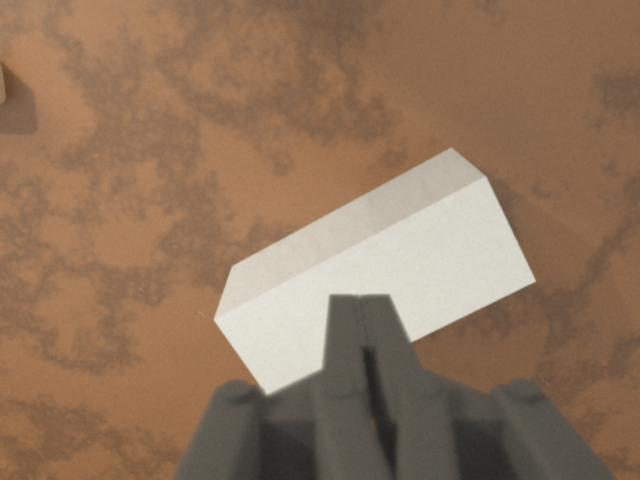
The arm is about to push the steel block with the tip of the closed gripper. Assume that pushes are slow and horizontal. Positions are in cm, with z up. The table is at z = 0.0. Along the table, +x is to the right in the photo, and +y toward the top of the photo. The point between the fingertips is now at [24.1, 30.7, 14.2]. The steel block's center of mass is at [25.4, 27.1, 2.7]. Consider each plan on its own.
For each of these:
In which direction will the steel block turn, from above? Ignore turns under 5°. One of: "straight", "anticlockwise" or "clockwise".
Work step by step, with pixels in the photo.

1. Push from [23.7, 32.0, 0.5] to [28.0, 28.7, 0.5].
Center of mass: [367, 272]
Path: [327, 148] to [421, 221]
Looking along the push, its line passes 2.8 cm left of the center of mass.
Pushing on the left turns it clockwise.
Answer: clockwise

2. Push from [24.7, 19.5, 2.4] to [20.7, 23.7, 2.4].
Center of mass: [367, 272]
Path: [347, 416] to [261, 339]
Looking along the push, its line passes 5.7 cm left of the center of mass.
Pushing on the left turns it clockwise.
Answer: clockwise

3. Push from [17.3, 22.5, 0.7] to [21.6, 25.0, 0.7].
Center of mass: [367, 272]
Path: [194, 343] to [281, 298]
The line of the push goes through the center of mass.
That leaves almost no lever to turn it.
Answer: straight

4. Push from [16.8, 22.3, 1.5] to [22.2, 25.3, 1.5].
Center of mass: [367, 272]
Path: [182, 357] to [293, 299]
The line of the push goes through the center of mass.
That leaves almost no lever to turn it.
Answer: straight

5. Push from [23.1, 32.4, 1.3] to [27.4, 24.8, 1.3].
Center of mass: [367, 272]
Path: [313, 142] to [407, 307]
Looking along the push, its line passes 0.6 cm left of the center of mass.
Pushing on the left turns it clockwise.
Answer: clockwise
